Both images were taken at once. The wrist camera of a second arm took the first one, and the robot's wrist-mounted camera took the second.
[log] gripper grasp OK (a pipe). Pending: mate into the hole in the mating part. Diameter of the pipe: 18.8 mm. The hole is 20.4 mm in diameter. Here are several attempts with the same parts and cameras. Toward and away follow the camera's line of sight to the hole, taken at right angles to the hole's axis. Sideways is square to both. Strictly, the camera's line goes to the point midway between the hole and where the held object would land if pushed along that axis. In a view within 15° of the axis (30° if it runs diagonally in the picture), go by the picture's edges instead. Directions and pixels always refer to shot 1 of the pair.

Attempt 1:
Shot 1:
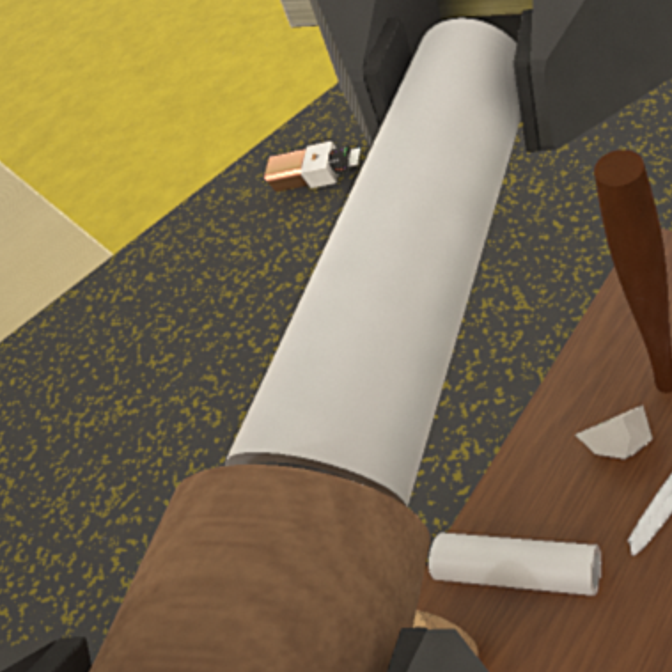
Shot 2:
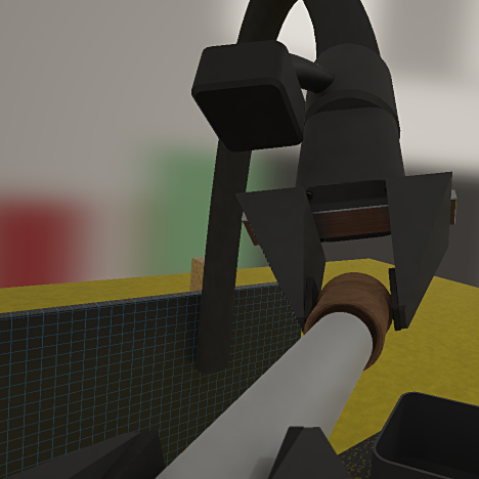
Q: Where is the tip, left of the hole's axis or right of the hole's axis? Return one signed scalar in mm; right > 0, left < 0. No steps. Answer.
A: 0.0
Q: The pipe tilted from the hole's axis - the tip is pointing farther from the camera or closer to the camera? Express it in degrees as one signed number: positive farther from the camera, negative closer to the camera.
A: 7
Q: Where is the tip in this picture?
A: (317, 488)

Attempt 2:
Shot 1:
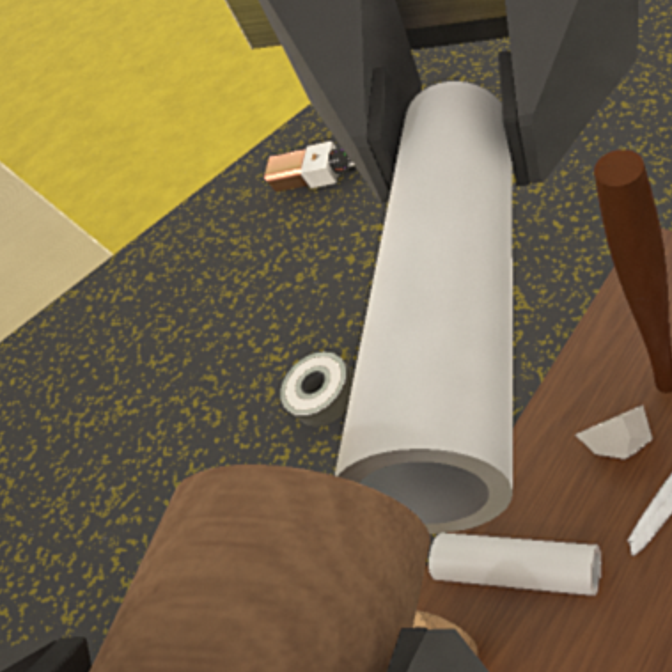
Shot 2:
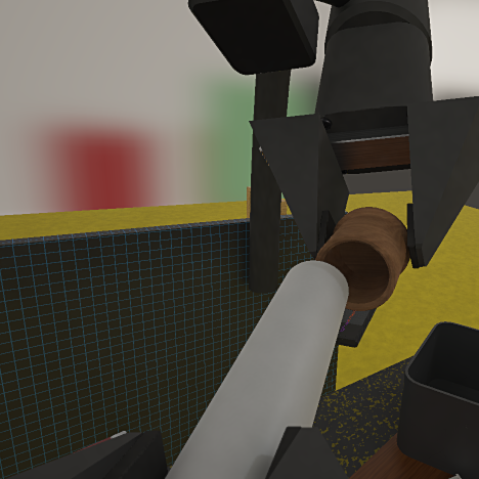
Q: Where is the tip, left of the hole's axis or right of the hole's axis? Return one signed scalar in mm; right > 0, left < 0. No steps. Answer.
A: 10.8
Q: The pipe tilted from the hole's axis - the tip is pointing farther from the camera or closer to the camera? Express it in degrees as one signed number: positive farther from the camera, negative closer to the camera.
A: -5
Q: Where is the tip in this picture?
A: (424, 495)
